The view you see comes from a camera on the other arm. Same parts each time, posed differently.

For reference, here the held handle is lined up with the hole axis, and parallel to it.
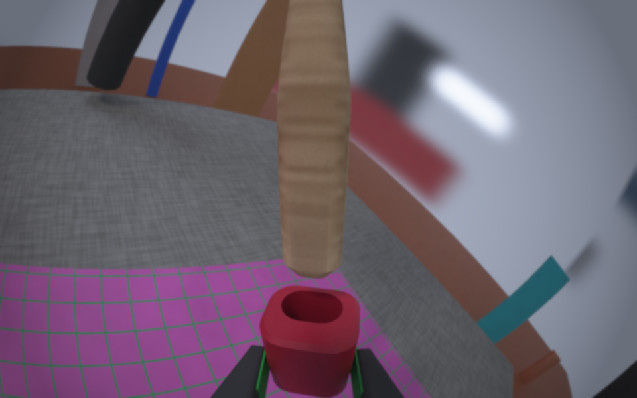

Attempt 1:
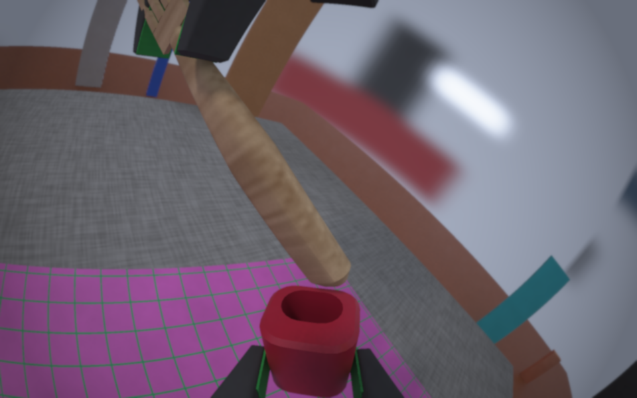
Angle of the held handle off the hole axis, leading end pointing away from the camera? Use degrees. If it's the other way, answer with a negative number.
-1
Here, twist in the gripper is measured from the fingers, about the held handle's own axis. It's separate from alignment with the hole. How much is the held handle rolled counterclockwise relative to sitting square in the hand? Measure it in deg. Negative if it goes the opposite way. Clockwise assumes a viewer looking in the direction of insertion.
10
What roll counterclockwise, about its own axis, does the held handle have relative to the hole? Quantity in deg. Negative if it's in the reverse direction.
-20
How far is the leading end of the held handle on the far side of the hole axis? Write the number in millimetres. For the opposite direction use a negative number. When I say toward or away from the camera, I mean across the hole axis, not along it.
7.2
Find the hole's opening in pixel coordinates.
[311, 305]
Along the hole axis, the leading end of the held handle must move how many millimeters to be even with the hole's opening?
5.2 mm

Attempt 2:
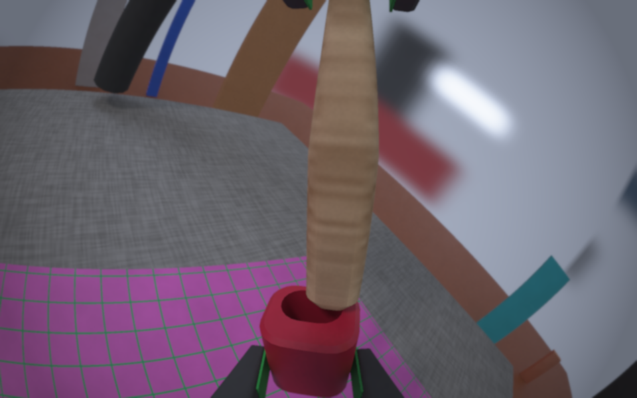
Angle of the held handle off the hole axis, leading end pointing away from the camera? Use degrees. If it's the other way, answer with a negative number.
0
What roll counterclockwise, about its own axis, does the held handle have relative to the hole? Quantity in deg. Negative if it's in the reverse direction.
-1
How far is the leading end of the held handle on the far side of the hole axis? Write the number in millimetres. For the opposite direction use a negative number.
-0.3
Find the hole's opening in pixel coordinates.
[311, 305]
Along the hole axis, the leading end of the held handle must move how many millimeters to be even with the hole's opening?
2.1 mm

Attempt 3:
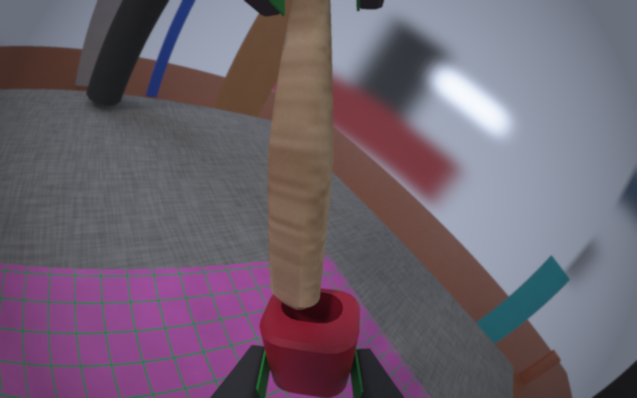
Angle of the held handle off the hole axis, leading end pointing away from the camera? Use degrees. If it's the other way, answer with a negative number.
1
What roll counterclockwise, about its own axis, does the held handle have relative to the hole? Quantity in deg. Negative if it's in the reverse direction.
-20
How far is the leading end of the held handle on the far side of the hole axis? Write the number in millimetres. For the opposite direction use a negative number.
1.5
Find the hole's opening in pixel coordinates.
[311, 305]
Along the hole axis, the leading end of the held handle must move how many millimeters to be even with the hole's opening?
1.1 mm
